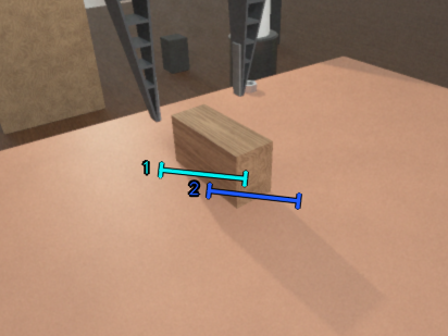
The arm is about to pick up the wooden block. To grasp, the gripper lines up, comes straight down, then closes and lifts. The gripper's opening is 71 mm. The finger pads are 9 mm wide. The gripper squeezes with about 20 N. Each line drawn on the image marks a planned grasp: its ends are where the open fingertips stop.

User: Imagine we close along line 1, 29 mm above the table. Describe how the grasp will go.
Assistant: A finger hits the wooden block on the way in.
